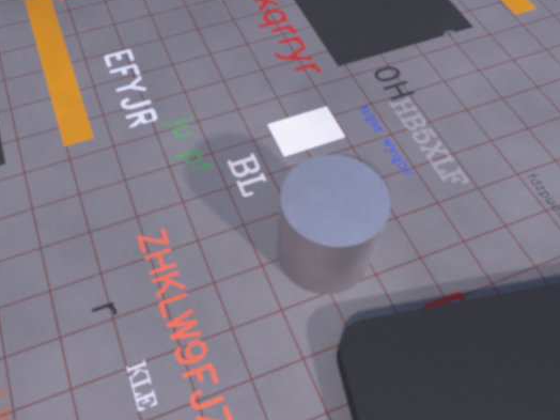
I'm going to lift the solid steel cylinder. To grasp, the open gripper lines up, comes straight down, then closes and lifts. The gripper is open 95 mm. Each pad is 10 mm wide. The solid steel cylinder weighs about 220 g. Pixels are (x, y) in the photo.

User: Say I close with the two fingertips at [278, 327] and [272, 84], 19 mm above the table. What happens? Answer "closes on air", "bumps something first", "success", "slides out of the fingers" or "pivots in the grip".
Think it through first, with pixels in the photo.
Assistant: Way in: clear.
The fingers overlap it by 15 mm from their tips.
They meet a corner or a slope.
That's too steep for friction to hold.
Answer: slides out of the fingers
